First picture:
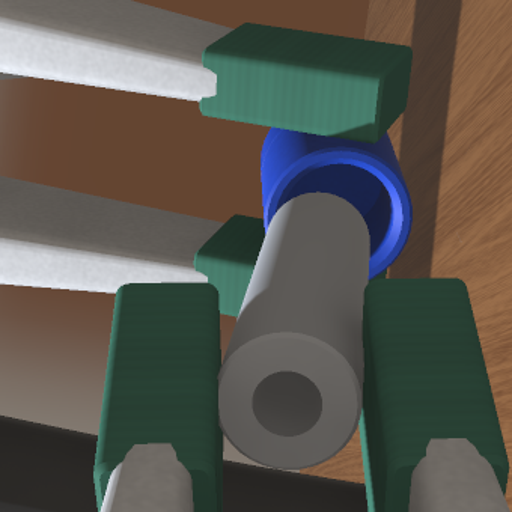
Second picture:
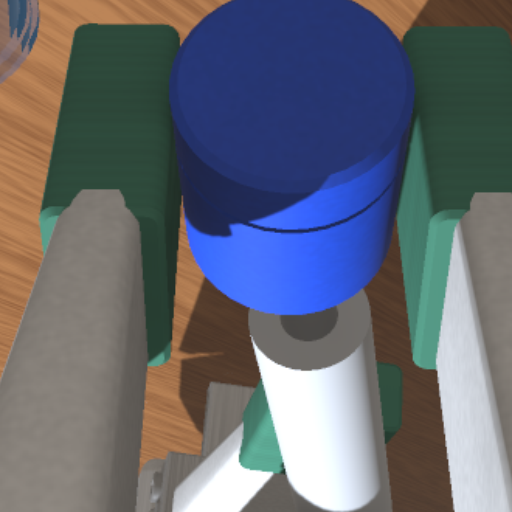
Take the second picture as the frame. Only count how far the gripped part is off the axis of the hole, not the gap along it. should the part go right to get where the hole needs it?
no
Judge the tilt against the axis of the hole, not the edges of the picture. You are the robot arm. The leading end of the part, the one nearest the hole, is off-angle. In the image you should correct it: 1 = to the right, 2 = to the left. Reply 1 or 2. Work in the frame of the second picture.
1
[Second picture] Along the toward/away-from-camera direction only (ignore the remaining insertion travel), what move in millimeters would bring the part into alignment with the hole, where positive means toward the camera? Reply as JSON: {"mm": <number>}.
{"mm": -3.6}
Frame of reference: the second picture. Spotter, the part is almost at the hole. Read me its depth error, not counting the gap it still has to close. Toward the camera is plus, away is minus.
+3.6 mm
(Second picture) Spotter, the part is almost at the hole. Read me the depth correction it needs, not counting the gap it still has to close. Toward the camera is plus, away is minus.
-3.6 mm
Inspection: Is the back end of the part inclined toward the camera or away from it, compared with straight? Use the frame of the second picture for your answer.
The back end is inclined 7° toward the camera.
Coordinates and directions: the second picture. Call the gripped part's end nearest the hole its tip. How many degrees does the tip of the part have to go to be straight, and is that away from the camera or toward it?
7°, toward the camera
